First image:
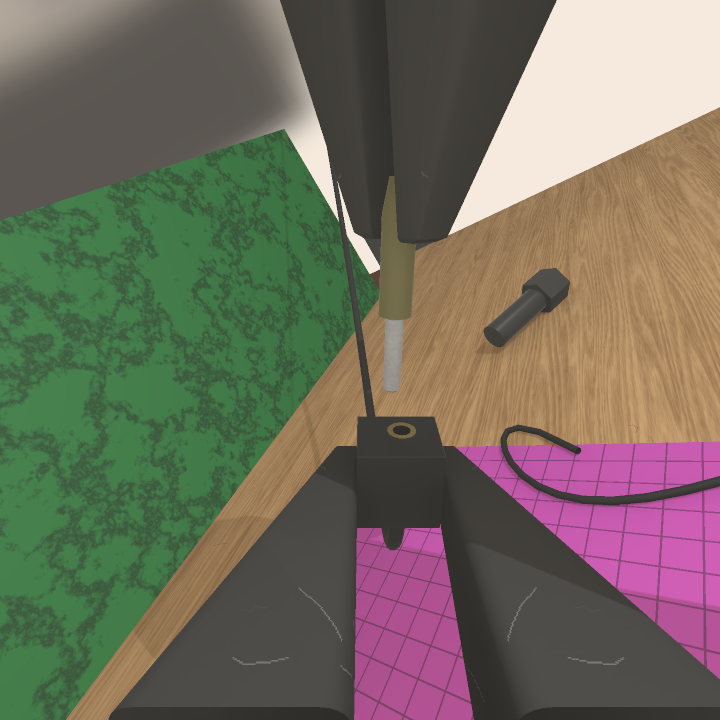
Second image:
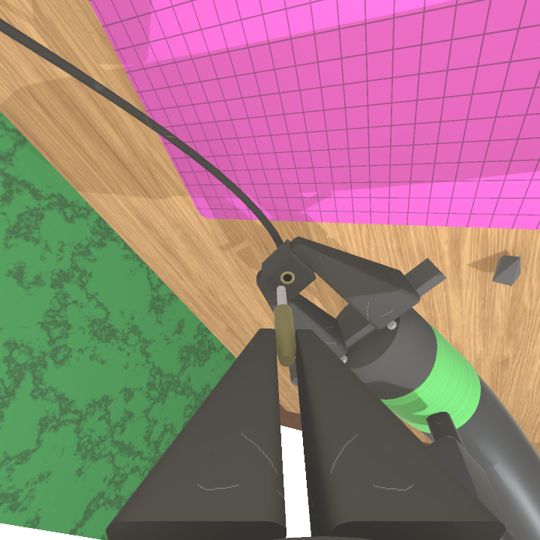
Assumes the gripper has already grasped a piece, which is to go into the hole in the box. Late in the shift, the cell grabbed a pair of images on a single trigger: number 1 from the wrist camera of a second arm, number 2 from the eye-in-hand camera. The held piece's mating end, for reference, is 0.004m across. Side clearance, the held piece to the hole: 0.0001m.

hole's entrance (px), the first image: [401, 430]
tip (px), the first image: [391, 390]
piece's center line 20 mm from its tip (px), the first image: [395, 306]
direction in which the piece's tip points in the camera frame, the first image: [-0.02, 0.93, 0.37]
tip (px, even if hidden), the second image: [281, 288]
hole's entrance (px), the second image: [287, 277]
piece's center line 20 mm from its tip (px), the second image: [283, 314]
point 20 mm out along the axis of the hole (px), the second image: [291, 302]
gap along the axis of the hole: 9 mm
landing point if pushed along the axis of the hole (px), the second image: [279, 277]
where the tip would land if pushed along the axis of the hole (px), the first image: [390, 424]

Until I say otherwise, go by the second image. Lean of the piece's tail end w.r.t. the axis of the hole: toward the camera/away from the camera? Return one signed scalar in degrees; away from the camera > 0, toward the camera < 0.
-2.7

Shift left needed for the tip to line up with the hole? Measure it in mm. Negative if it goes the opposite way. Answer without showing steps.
-4

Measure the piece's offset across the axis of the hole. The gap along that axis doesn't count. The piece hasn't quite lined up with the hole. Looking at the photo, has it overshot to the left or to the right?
It has overshot to the left.

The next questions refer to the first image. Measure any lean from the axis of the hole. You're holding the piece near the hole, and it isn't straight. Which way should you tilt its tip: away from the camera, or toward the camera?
away
